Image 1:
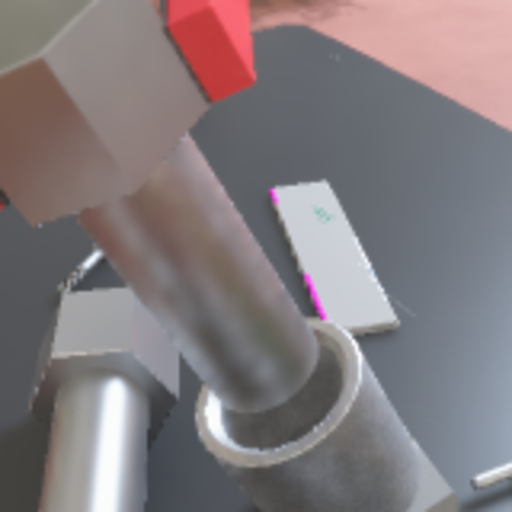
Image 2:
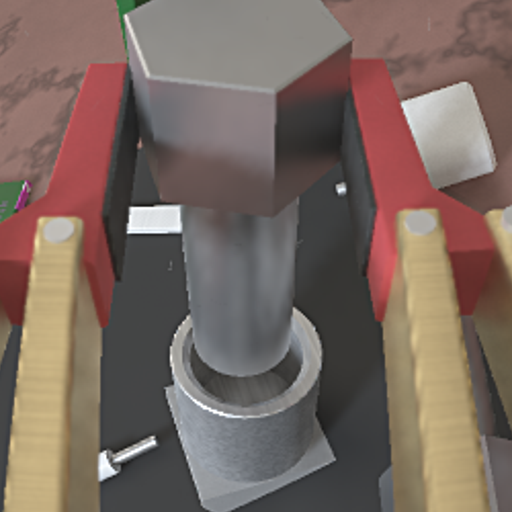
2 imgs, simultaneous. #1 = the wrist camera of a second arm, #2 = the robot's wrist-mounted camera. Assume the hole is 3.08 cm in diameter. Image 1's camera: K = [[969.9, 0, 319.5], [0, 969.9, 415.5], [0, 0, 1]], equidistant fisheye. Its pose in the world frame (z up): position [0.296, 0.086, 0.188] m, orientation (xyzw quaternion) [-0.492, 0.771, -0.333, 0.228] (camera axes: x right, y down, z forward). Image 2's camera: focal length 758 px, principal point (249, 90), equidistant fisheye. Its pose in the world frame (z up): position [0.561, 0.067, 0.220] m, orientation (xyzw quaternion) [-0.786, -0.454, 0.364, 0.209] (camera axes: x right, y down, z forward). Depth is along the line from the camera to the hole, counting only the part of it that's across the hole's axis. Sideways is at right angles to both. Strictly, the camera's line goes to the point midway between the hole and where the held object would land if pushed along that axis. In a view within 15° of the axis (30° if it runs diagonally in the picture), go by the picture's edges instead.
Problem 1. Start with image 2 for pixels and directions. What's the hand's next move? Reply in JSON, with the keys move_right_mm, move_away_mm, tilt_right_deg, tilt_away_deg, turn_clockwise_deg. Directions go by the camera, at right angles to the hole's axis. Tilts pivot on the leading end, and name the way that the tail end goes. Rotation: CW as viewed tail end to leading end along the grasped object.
{"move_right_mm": 1.0, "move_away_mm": 0.0, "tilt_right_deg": 0, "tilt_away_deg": 0, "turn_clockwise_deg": 0}
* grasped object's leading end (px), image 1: (264, 365)
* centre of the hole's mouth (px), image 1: (275, 387)
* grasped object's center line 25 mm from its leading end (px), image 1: (212, 290)
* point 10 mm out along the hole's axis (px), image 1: (256, 360)
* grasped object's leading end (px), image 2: (242, 335)
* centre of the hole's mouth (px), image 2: (246, 351)
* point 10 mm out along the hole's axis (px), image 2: (246, 330)
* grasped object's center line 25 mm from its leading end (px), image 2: (240, 275)
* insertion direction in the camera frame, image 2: [0.01, 0.80, 0.60]
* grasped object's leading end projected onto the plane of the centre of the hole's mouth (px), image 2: (242, 351)
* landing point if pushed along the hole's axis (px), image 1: (279, 386)
